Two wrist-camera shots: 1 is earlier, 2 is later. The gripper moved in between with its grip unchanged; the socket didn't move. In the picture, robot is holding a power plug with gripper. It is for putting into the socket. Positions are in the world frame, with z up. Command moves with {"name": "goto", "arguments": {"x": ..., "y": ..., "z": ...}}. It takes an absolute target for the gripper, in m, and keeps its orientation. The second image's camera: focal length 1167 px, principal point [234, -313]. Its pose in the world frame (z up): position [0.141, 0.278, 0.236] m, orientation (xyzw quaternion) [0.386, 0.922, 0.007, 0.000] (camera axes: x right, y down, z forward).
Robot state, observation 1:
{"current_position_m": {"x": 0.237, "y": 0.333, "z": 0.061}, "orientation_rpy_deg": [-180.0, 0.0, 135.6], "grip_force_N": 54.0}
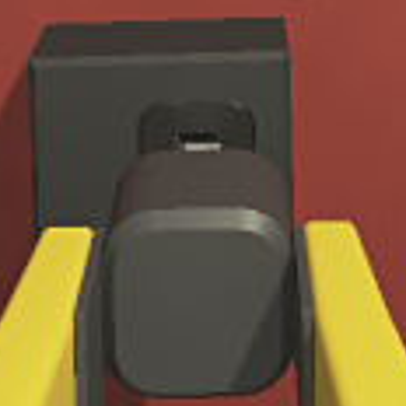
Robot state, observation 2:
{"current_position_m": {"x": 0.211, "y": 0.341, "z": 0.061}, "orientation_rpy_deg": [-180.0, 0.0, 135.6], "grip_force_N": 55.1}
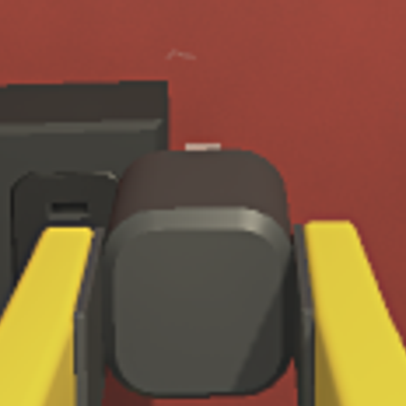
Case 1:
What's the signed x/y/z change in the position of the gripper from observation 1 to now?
{"x": -0.026, "y": 0.008, "z": 0.000}
